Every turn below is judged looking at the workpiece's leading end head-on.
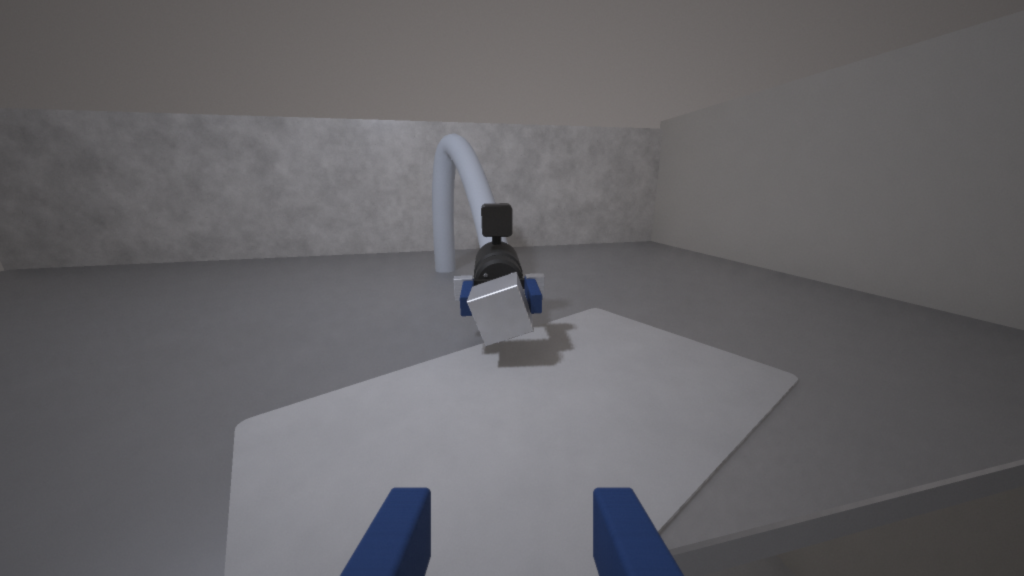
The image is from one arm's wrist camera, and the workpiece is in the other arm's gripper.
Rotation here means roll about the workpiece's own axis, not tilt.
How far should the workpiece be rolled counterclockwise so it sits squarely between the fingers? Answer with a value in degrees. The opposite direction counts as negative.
-18.9
